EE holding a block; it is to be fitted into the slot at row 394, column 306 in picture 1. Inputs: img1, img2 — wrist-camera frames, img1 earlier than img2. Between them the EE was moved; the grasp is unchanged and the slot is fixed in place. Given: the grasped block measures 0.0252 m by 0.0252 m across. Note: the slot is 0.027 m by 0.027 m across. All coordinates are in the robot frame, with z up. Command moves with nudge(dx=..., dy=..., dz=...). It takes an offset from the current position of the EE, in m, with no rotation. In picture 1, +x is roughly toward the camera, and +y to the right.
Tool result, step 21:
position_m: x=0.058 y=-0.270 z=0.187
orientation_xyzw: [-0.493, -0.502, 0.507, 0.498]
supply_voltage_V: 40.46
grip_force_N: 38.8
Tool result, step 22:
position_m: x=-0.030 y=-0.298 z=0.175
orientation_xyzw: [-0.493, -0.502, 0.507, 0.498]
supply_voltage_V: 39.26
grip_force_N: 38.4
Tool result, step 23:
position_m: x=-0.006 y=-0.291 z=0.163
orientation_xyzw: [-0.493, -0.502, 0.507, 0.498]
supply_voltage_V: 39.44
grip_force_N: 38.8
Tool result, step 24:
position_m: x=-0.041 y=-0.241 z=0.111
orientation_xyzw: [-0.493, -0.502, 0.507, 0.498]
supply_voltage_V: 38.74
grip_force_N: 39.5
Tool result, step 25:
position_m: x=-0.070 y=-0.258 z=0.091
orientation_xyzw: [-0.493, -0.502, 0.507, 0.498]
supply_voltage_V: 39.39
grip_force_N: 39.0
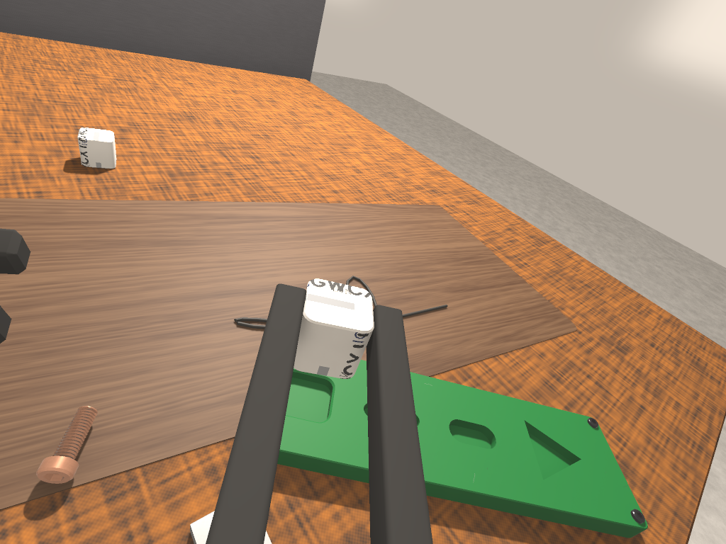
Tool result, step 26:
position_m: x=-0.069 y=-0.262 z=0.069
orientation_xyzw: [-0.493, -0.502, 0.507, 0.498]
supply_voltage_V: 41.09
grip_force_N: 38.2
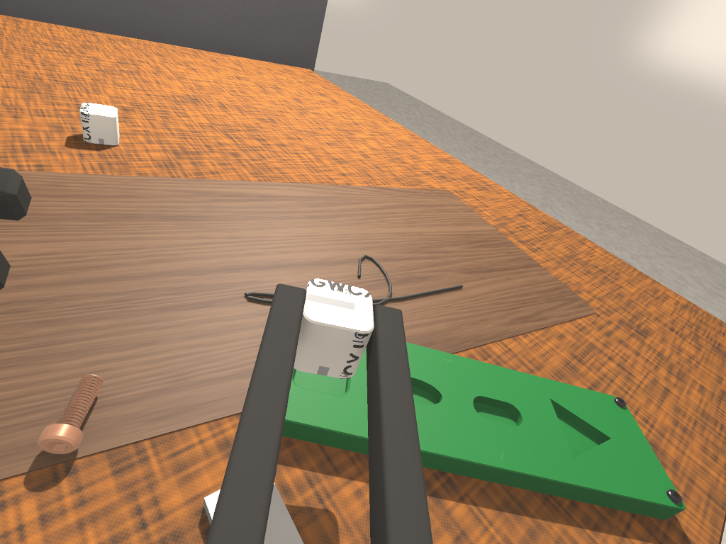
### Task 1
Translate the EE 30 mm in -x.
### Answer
nudge(dx=-0.030, dy=0.000, dz=0.000)
